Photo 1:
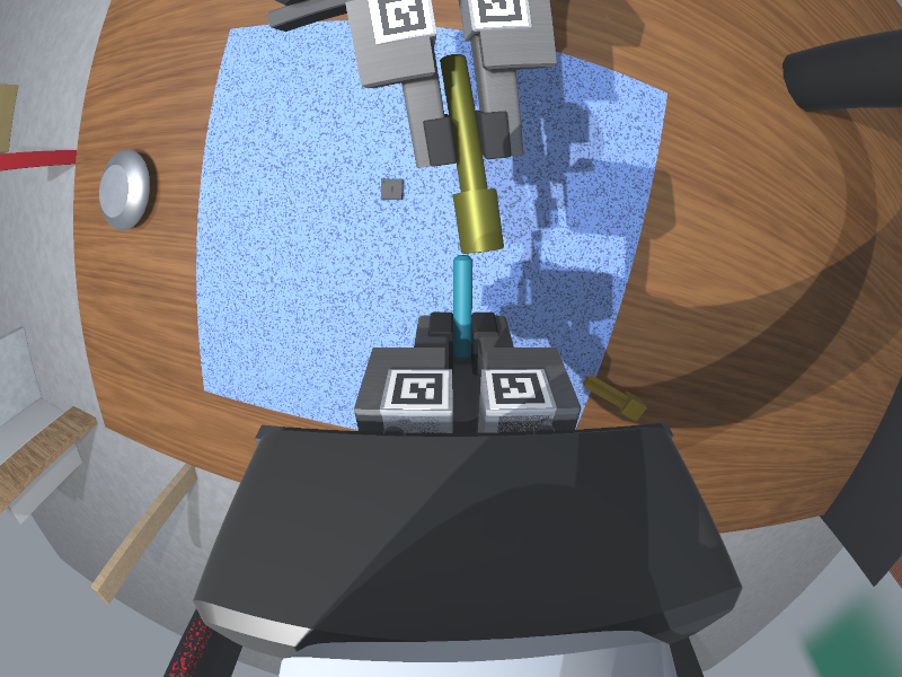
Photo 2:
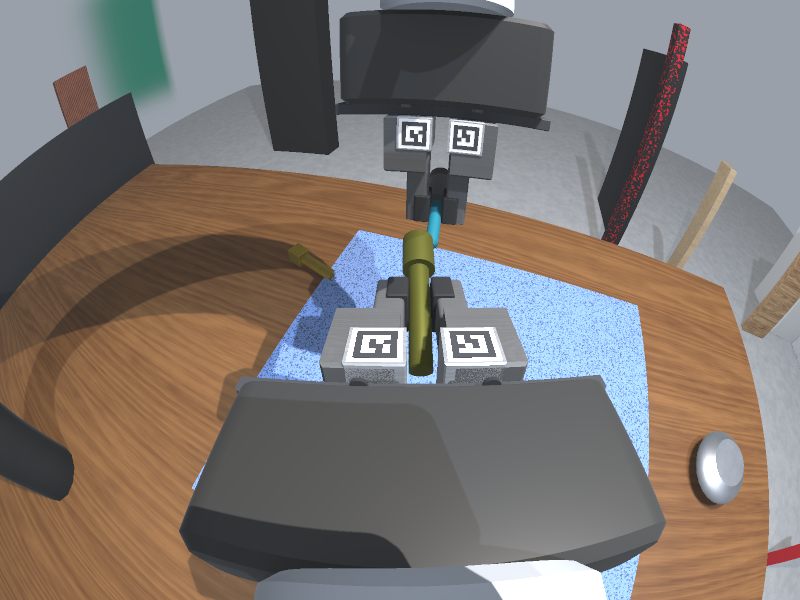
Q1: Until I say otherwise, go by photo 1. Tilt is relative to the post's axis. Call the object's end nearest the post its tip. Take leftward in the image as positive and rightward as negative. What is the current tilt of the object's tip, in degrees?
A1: -8°
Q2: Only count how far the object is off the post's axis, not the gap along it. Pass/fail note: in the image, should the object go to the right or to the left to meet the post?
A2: To the left
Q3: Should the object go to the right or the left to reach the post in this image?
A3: The left
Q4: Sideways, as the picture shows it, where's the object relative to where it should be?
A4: Too far right
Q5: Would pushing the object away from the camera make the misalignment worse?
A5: No
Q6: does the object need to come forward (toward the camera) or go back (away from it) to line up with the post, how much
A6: back, 4.4 mm
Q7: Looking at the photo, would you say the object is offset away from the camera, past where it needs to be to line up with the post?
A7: No
